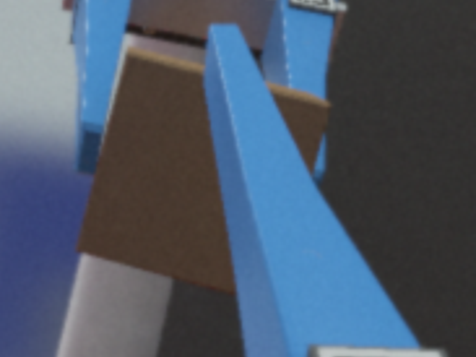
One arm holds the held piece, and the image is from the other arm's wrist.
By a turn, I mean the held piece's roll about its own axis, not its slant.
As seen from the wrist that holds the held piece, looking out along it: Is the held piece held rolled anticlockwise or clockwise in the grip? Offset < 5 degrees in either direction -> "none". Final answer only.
none
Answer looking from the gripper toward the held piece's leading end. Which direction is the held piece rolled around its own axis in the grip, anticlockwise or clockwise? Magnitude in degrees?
3 degrees anticlockwise
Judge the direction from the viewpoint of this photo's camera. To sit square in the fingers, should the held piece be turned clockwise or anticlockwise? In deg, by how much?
3 degrees anticlockwise
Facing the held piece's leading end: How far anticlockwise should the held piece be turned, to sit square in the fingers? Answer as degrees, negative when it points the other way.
+3
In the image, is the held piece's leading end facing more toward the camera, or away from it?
Toward
